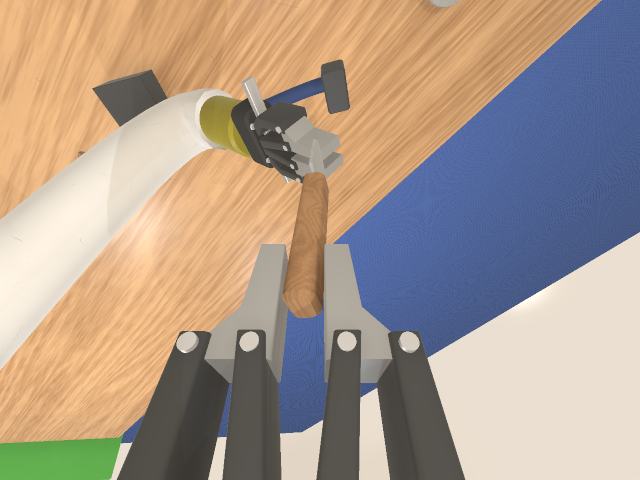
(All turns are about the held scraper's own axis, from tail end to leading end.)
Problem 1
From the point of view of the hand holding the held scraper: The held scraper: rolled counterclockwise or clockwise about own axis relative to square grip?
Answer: Counterclockwise
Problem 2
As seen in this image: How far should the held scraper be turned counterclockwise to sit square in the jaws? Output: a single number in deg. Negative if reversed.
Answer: -13.8
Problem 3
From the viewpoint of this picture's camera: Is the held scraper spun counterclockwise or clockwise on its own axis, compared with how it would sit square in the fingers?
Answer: Counterclockwise
